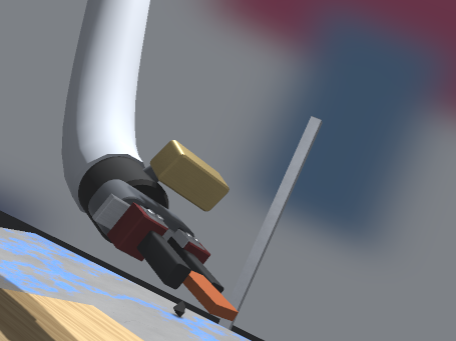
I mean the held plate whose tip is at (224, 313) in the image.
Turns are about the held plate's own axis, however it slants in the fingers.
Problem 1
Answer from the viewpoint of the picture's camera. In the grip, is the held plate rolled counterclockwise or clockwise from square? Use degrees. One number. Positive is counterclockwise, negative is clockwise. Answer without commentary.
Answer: 6
